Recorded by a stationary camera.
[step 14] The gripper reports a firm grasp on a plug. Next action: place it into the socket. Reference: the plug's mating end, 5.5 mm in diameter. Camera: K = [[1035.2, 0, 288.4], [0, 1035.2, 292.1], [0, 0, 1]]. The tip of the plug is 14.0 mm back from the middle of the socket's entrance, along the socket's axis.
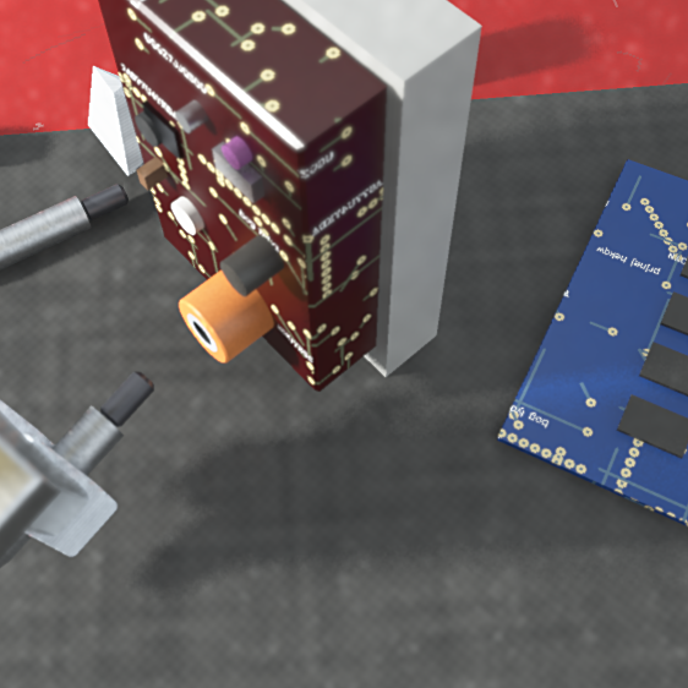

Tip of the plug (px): (146, 378)
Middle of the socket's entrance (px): (202, 332)
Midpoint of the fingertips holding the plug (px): (53, 491)
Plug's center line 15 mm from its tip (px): (93, 436)
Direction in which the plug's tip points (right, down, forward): [0.65, -0.73, 0.22]
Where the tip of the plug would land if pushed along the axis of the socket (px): (202, 335)

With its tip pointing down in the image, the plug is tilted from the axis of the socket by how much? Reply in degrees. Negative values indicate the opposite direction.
-11

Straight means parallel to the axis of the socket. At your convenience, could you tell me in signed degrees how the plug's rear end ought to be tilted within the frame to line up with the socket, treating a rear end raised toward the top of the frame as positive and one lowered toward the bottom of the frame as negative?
+11°

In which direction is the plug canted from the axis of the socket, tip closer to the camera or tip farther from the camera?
Closer

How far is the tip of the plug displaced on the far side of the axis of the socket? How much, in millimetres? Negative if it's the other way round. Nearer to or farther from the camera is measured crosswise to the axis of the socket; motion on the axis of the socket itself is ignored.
1

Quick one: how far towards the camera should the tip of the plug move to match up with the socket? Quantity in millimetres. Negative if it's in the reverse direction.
1
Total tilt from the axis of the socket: 11°
